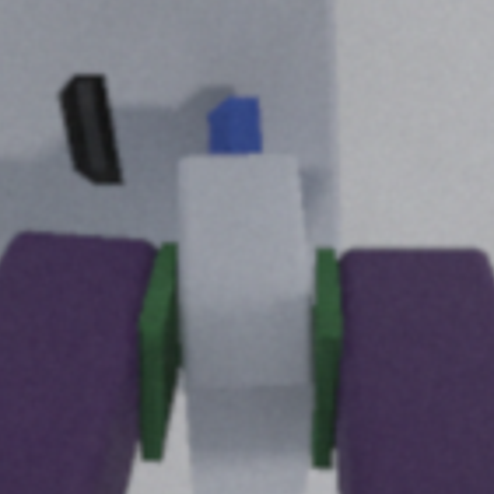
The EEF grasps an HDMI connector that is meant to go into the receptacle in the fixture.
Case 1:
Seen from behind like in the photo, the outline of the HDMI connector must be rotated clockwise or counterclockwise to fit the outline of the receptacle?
counterclockwise

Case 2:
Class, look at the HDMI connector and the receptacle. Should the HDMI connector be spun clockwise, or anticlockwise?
anticlockwise

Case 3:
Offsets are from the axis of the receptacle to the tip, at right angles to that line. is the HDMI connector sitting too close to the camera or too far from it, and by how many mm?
too close to the camera, 2.5 mm

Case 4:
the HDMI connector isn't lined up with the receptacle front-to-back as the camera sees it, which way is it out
forward, toward the camera

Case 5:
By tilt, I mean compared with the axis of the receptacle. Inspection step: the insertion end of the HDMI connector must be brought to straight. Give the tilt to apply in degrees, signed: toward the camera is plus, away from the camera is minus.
-5°

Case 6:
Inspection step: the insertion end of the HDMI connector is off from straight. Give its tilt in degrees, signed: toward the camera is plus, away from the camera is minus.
5°

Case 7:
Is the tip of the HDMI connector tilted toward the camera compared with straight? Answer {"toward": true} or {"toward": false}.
{"toward": true}

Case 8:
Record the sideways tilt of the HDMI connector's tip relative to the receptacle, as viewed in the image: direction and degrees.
Left, 4°

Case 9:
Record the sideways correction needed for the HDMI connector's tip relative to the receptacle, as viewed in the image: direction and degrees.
Right, 4°

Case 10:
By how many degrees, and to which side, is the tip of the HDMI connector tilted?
4° to the left

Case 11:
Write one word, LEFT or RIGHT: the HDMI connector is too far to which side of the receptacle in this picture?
RIGHT
